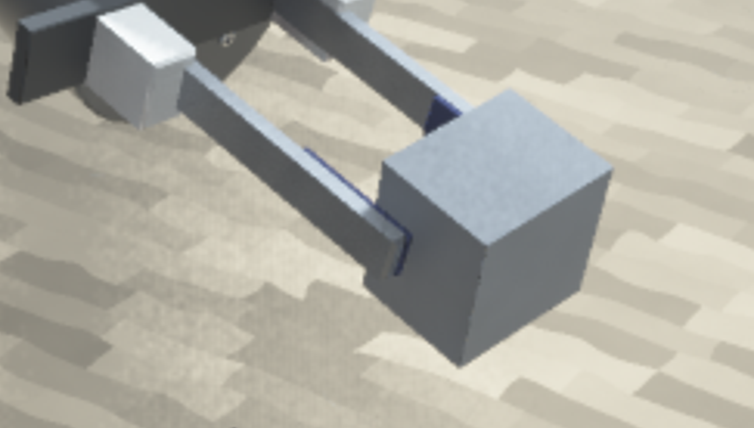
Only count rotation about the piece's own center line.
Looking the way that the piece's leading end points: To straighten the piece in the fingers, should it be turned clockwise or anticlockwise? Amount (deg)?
10 degrees anticlockwise

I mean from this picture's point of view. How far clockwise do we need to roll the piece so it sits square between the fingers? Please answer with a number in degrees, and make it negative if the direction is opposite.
10

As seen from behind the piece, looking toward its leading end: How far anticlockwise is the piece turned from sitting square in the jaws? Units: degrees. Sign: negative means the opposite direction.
-10
